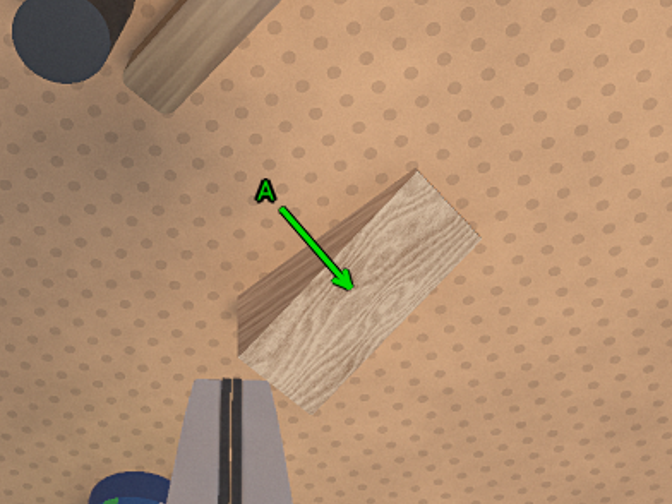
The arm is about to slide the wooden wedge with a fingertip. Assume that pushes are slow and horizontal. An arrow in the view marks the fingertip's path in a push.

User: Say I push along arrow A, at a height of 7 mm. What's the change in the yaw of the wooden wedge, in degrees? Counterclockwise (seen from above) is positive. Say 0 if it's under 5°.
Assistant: -31
